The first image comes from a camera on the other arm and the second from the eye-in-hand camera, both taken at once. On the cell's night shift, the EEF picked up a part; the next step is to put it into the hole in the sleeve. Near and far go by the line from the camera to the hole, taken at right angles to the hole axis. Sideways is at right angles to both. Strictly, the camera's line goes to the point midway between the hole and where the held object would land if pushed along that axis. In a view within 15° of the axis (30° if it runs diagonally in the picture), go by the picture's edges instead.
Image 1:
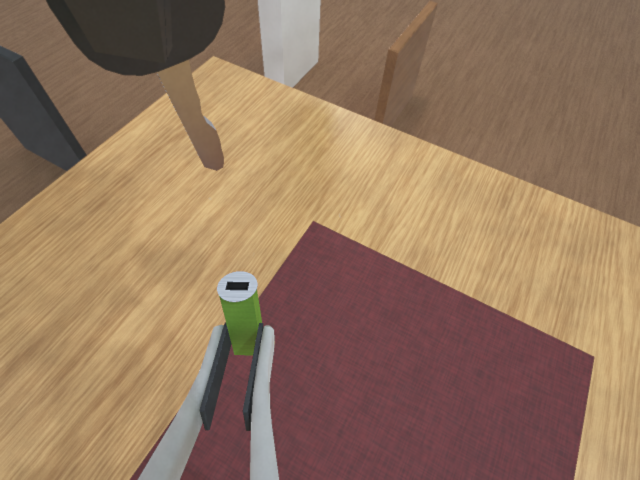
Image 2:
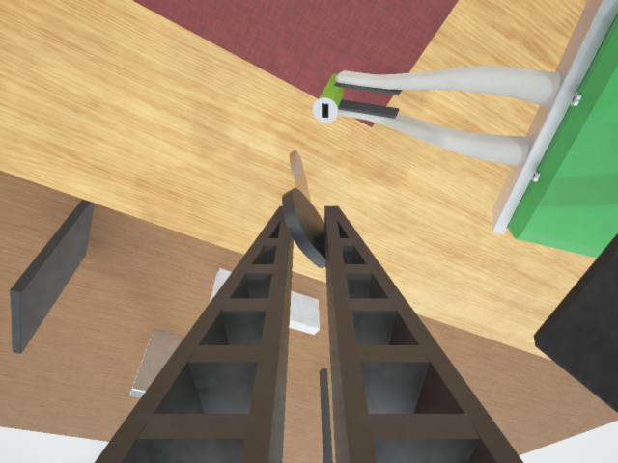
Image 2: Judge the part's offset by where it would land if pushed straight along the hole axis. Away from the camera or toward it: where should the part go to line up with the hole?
Toward it
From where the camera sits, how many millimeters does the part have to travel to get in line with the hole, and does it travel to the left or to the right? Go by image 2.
3.5 mm, to the right
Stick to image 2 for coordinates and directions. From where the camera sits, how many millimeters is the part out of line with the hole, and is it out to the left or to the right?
3.5 mm, to the left
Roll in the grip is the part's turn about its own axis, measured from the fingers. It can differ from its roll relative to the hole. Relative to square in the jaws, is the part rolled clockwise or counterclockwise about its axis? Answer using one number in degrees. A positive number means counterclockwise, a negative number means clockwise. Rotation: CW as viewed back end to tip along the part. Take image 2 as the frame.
31
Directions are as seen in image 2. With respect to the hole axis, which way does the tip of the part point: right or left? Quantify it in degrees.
Left, 21°
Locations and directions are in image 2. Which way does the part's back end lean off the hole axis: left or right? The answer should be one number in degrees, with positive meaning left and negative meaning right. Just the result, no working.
-21
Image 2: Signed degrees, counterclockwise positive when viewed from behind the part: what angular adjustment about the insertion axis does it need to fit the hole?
-30
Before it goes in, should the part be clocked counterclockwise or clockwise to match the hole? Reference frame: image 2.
clockwise
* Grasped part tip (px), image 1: (217, 165)
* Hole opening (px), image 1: (237, 286)
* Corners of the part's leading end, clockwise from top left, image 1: (212, 163), (219, 159), (223, 167), (216, 170)
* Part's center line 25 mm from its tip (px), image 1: (181, 83)
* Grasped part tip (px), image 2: (294, 152)
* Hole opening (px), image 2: (325, 110)
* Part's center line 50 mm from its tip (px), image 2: (313, 247)
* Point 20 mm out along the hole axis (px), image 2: (315, 130)
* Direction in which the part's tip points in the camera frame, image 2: [-0.14, -0.71, 0.70]
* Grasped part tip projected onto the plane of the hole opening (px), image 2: (317, 110)
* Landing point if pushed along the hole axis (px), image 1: (239, 276)
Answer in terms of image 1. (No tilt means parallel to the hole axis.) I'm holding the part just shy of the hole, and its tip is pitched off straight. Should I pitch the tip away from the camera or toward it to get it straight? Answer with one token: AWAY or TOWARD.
TOWARD
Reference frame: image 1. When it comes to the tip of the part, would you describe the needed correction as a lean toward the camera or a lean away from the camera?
Toward
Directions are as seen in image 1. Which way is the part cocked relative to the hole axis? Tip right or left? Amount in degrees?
Right, 9°
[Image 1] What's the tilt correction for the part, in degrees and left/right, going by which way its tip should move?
9° left
